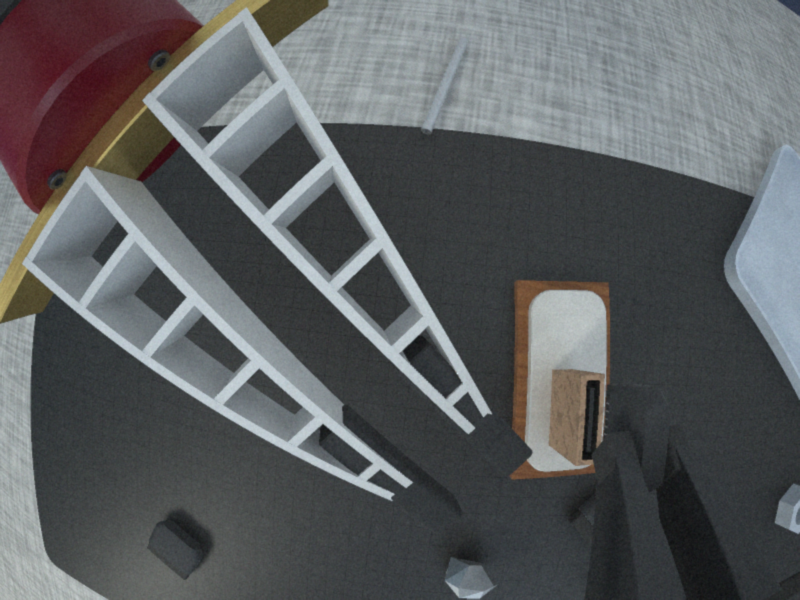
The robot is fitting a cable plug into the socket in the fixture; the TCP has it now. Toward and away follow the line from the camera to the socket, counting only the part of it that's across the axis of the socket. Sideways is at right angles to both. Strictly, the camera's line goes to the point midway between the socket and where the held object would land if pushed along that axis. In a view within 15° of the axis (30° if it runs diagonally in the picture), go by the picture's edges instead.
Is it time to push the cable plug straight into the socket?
Yes. It's lined up and straight, so guide it straight in.
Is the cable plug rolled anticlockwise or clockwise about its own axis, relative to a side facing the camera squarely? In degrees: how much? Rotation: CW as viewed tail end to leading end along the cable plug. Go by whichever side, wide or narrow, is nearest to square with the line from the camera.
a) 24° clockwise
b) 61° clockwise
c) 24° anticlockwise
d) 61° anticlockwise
c
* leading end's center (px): (610, 428)
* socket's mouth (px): (591, 420)
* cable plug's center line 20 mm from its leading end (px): (638, 440)
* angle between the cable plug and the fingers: 48°
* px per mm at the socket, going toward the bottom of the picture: 2.6
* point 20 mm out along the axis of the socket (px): (614, 430)
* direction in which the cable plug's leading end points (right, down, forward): [0.07, 0.12, 0.99]
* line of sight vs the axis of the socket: 27°
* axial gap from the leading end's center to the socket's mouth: 17 mm
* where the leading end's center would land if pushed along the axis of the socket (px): (591, 420)
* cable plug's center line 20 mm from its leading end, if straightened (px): (638, 440)
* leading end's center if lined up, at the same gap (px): (610, 429)
